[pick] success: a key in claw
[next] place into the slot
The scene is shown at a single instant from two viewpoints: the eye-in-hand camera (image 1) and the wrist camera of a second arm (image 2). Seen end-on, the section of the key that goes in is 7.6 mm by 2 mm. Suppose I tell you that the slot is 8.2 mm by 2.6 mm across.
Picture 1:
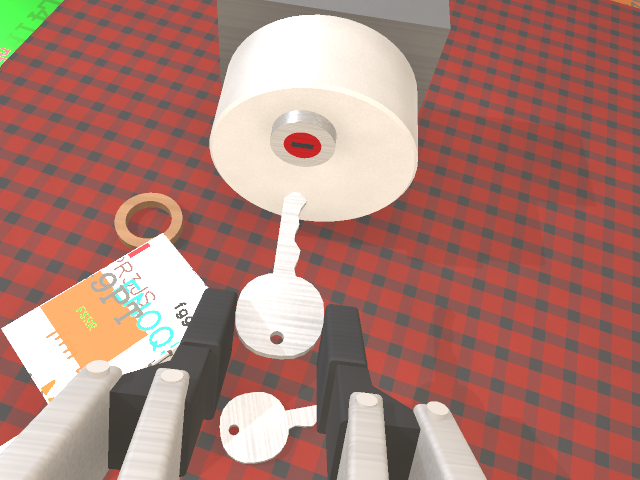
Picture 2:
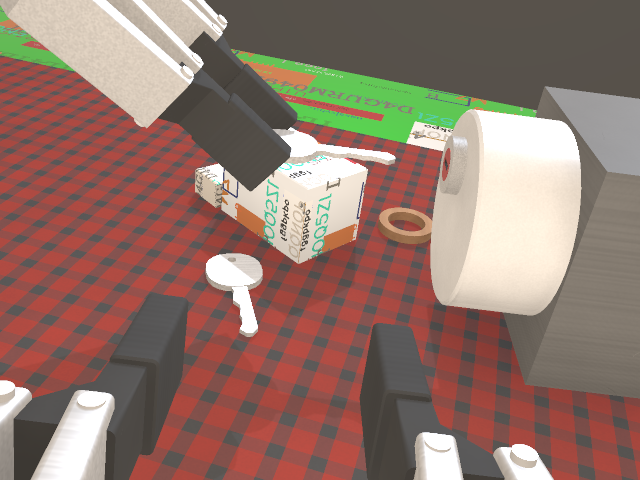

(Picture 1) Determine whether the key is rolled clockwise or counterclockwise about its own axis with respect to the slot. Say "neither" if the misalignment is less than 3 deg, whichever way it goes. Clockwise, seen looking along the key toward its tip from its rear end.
neither

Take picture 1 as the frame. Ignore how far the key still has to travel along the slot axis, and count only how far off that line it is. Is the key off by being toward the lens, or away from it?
Away from the lens, 1 mm.

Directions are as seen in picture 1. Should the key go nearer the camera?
Yes
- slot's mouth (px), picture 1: [302, 145]
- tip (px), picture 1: [296, 193]
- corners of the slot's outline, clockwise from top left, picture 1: [291, 141], [314, 144], [313, 149], [290, 146]
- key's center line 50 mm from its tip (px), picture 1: [277, 331]
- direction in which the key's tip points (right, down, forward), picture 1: [0.09, -0.85, 0.53]
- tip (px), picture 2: [394, 159]
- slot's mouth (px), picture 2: [446, 164]
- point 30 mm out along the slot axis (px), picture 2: [373, 155]
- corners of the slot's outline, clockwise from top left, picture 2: [445, 157], [448, 165], [446, 171], [444, 163]
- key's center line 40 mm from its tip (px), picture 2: [297, 147]
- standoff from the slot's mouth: 21 mm
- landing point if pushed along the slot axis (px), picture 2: [445, 166]
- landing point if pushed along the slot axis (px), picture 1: [302, 147]

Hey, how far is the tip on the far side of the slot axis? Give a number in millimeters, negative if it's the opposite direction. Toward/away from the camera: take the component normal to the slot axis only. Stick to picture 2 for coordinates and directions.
0
